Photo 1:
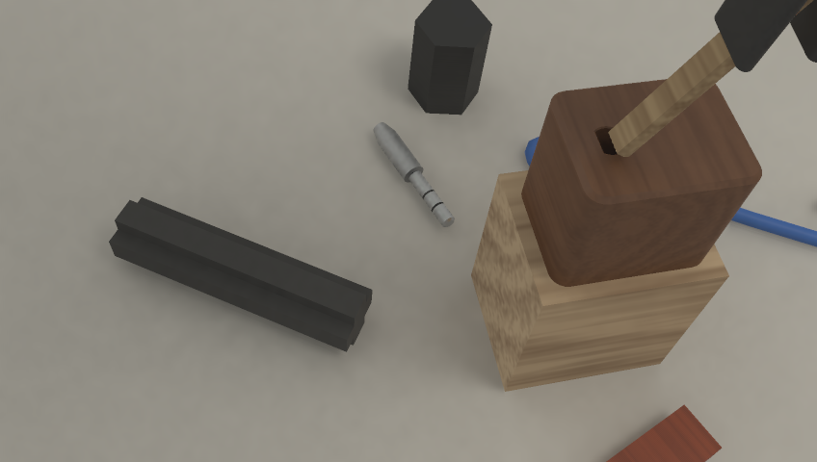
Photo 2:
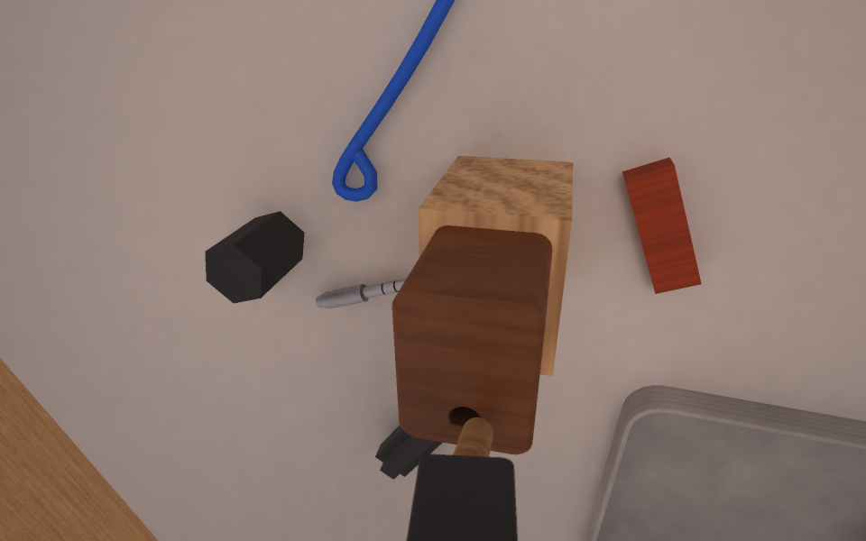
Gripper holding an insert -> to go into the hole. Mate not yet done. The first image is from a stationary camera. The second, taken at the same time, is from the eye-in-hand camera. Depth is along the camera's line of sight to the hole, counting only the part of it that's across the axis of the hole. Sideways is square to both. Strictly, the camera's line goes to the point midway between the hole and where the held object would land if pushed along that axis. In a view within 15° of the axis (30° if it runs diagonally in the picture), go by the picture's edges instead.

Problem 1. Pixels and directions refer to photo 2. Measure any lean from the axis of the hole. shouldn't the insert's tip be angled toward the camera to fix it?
yes
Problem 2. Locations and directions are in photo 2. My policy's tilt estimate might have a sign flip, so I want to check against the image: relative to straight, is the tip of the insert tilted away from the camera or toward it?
The tip is tilted away from the camera.
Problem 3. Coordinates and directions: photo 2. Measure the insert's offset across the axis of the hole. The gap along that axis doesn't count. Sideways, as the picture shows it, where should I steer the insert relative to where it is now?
Further left
